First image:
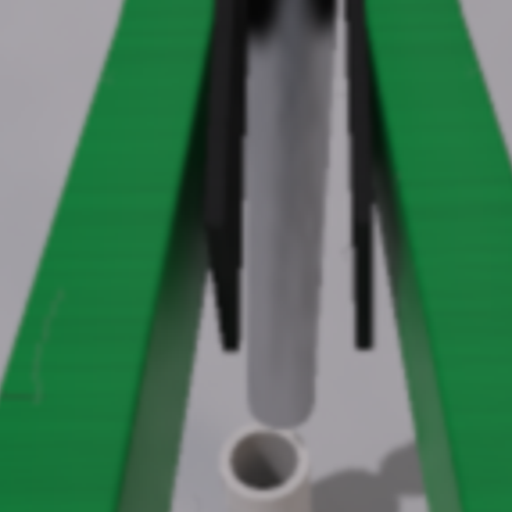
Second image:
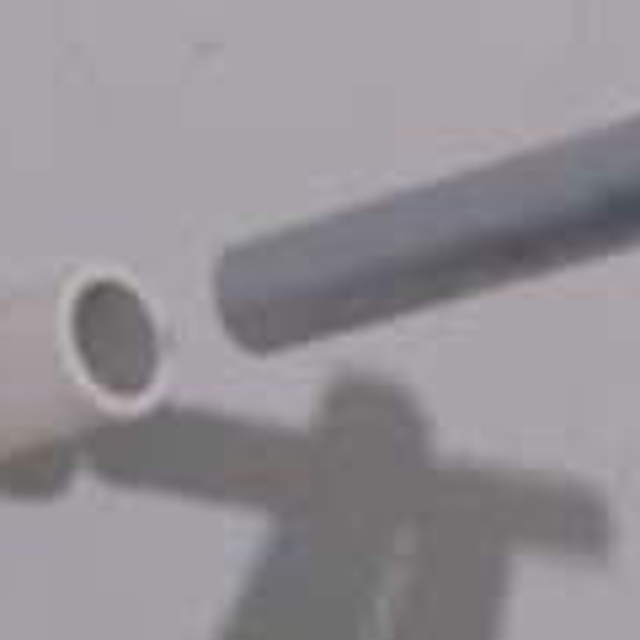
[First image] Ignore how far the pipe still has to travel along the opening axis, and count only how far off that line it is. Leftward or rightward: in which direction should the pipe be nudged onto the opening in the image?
Leftward
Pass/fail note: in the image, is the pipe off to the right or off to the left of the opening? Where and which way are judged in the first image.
Off to the right
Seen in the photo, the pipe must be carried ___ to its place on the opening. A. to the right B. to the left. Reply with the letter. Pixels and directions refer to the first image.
B
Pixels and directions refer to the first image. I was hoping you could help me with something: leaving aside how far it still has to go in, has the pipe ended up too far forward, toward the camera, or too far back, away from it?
back
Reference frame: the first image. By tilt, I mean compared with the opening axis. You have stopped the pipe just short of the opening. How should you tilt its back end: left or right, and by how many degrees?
Left, 3°
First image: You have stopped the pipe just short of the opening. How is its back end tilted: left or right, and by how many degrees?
Right, 3°
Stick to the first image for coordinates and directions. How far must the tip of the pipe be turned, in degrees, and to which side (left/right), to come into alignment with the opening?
3 degrees, right
